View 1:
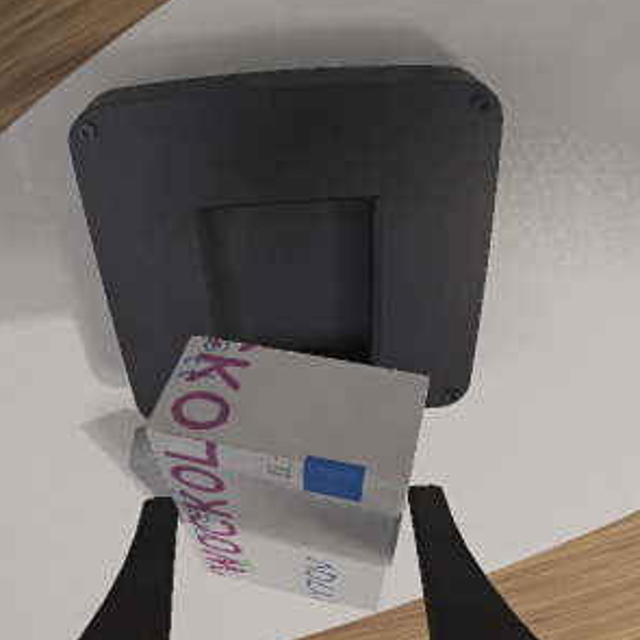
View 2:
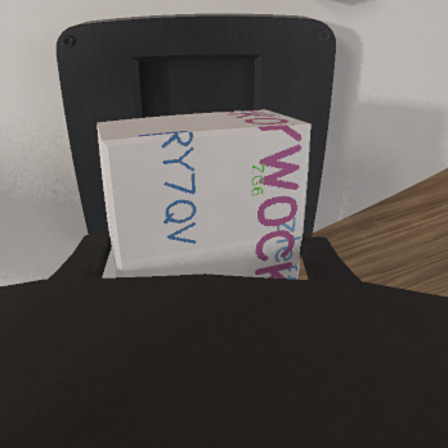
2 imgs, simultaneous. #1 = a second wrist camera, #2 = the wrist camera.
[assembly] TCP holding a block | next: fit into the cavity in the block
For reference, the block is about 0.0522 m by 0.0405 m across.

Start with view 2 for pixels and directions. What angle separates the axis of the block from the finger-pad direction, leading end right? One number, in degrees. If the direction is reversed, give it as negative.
-18
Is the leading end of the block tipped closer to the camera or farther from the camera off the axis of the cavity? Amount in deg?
farther, 11°
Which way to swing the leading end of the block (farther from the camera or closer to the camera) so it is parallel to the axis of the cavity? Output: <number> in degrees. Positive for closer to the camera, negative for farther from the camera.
11
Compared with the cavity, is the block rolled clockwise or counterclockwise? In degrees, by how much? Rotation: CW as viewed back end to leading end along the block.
clockwise, 1°
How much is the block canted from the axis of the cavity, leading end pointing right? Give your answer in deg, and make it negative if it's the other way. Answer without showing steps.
-17
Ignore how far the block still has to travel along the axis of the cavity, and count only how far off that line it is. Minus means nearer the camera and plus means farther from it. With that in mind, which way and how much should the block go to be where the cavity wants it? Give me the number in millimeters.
-2.6 mm
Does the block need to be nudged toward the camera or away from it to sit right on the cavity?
Toward it
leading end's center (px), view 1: (312, 441)
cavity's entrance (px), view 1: (295, 299)
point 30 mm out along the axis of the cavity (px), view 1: (301, 371)
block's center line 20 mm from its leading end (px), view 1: (283, 530)
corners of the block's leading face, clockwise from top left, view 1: (200, 336), (423, 375), (398, 522), (235, 486)
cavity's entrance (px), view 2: (197, 130)
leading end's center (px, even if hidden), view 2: (188, 217)
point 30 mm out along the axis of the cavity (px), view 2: (195, 165)
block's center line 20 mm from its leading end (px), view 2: (214, 254)
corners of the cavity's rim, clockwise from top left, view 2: (137, 62), (255, 60), (250, 191), (148, 192)
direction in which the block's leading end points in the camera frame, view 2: [-0.30, -0.36, 0.88]
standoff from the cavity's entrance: 54.9 mm
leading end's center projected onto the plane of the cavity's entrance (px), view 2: (194, 136)
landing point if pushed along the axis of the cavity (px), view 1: (299, 291)
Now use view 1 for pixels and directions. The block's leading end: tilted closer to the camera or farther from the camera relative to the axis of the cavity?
closer
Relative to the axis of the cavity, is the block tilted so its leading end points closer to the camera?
yes
